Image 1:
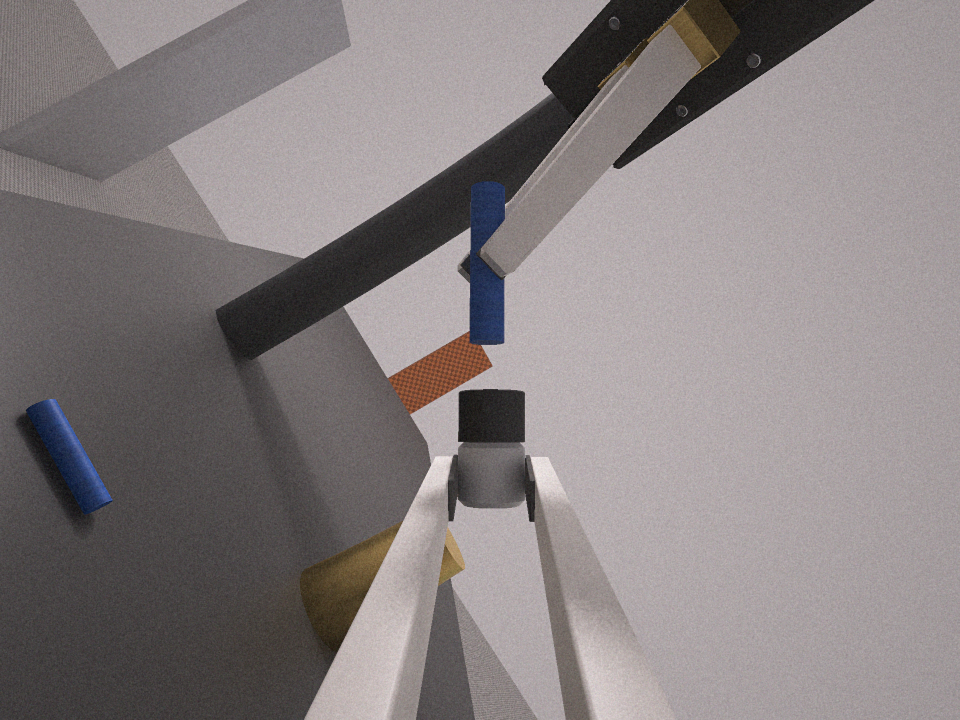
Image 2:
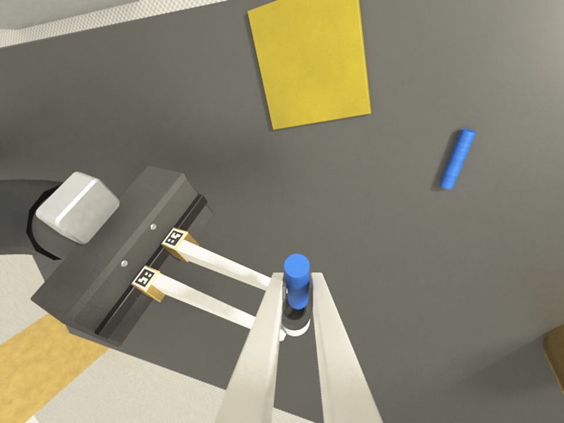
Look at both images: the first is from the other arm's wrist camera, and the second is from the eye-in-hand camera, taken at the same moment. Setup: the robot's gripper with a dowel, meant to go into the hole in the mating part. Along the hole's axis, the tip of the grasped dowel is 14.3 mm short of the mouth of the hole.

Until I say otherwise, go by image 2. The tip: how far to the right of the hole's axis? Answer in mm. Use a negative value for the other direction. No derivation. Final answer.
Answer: 2.1
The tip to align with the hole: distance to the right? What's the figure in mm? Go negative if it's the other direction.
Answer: -2.1
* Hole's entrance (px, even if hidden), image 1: (491, 391)
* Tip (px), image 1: (486, 342)
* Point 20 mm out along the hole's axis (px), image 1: (492, 322)
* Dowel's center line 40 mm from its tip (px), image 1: (487, 208)
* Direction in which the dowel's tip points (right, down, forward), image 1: [-0.01, 0.99, -0.10]
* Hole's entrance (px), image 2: (294, 307)
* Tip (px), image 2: (298, 299)
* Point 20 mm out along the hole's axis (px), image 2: (293, 297)
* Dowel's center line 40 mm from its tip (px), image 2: (297, 271)
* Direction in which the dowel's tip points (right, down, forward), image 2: [0.05, 0.50, 0.86]
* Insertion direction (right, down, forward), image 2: [0.04, 0.50, 0.86]
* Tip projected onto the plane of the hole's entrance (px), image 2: (298, 306)
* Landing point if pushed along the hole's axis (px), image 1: (486, 392)
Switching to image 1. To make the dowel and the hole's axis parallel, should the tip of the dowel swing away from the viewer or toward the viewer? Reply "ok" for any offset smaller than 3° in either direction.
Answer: ok
